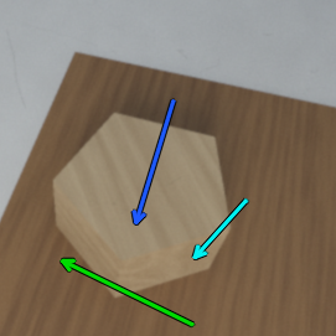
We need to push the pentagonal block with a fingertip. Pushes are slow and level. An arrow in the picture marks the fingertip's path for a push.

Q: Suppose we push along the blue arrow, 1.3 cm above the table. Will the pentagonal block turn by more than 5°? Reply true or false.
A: false
